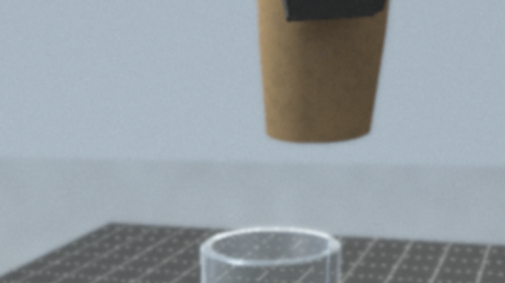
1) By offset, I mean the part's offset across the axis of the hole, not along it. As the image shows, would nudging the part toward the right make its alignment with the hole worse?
Yes
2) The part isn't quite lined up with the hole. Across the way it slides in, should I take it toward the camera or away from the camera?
toward
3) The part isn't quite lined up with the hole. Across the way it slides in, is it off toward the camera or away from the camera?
away
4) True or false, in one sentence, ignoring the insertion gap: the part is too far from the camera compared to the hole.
True, it is too far from the camera.
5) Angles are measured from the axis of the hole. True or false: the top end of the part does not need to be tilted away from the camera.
False
